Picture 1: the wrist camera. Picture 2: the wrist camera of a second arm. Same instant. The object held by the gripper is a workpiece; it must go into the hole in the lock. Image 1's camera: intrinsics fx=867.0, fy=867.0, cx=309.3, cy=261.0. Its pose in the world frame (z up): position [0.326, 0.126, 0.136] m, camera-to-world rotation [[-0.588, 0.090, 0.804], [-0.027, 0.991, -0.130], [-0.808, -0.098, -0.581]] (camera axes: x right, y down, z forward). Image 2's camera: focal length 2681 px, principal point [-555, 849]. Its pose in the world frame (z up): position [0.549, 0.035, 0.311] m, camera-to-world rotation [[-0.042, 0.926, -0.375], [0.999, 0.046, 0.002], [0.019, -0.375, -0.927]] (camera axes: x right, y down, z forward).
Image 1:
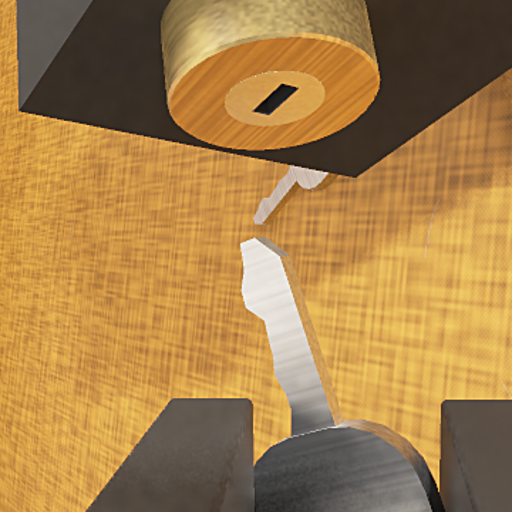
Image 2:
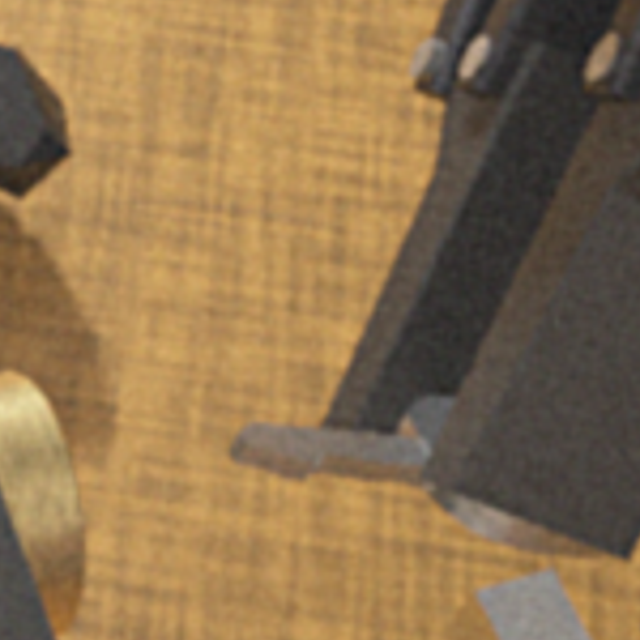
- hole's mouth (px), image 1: [275, 99]
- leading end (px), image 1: [252, 240]
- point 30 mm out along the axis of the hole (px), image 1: [307, 326]
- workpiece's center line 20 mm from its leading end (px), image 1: [306, 405]
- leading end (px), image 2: [236, 448]
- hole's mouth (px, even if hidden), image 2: [33, 505]
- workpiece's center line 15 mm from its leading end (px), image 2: [361, 460]
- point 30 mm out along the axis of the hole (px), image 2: [315, 445]
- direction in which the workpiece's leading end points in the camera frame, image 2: [-0.94, -0.03, -0.35]
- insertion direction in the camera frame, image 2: [-0.97, 0.21, -0.11]
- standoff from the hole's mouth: 19 mm
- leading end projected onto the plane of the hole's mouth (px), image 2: [49, 487]
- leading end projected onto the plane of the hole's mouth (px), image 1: [234, 95]
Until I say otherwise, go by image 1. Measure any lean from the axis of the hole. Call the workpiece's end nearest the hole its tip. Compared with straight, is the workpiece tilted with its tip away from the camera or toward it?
It's tilted with its tip toward the camera.
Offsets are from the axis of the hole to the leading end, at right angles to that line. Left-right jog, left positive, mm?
-5 mm
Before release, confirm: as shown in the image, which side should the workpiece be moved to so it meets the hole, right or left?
Right
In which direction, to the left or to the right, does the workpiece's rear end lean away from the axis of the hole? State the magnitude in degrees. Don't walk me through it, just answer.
10° right
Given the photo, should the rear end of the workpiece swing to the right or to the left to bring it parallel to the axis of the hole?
left
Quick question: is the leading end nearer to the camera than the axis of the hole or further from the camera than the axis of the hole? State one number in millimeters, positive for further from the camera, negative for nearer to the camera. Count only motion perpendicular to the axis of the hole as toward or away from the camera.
-2
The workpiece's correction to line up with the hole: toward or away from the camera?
Away
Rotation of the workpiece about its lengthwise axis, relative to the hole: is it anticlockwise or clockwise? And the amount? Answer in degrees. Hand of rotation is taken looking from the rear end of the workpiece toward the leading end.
23° clockwise
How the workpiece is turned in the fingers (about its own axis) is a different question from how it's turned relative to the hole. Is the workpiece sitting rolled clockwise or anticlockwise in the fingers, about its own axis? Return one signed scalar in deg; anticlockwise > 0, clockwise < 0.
25
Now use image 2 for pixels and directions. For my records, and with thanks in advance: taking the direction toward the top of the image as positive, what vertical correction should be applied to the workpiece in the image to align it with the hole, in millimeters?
-1 mm
